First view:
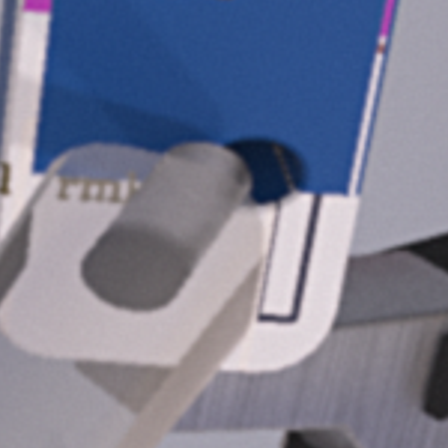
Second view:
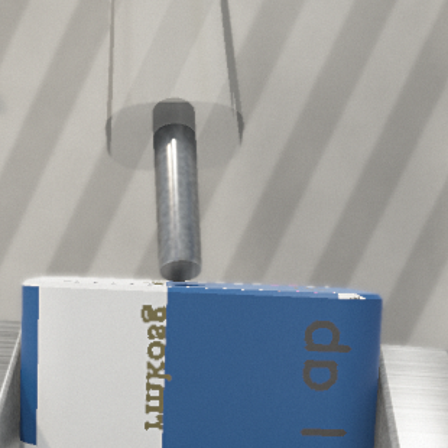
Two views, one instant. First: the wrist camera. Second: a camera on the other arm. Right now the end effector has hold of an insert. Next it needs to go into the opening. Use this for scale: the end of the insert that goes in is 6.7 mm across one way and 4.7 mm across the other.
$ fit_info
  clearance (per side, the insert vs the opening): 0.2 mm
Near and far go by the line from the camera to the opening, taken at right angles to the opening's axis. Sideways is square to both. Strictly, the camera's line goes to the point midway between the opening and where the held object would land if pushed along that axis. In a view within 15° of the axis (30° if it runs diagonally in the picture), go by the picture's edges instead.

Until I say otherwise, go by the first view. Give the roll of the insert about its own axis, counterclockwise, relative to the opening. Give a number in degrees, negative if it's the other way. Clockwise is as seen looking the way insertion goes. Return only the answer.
0.0
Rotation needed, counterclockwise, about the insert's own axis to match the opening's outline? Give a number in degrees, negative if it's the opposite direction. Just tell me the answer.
0.0
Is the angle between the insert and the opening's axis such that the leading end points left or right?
right
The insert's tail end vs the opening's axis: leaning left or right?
left
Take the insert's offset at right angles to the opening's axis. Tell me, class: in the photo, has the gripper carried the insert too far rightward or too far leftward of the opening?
It has carried it too far leftward.
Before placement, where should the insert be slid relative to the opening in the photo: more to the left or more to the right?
It should be slid more to the right.
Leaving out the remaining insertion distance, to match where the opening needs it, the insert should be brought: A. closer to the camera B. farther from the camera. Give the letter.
B
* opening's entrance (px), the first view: (254, 174)
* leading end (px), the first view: (206, 173)
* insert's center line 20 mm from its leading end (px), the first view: (121, 289)
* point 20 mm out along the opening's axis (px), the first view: (294, 286)
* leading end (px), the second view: (180, 271)
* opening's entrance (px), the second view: (177, 284)
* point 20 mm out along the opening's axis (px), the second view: (184, 82)
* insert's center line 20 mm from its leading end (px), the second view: (172, 98)
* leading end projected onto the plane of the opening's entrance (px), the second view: (180, 284)
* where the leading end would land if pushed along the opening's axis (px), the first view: (204, 167)
